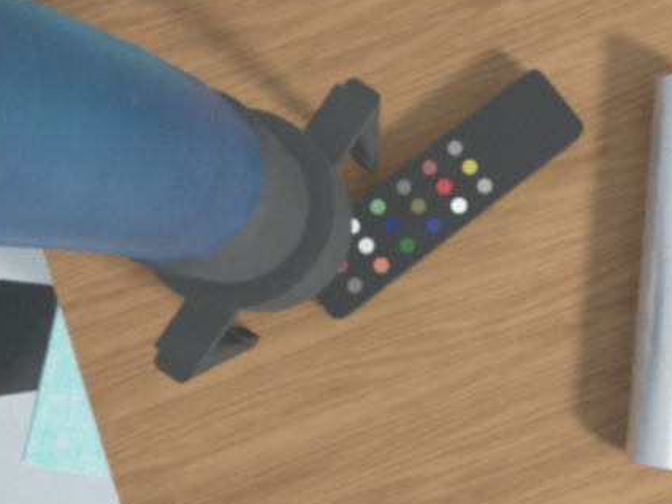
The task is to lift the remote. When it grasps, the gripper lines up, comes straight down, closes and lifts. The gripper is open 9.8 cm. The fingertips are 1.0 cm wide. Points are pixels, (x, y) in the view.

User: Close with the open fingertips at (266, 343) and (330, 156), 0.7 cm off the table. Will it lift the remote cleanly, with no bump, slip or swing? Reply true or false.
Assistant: false
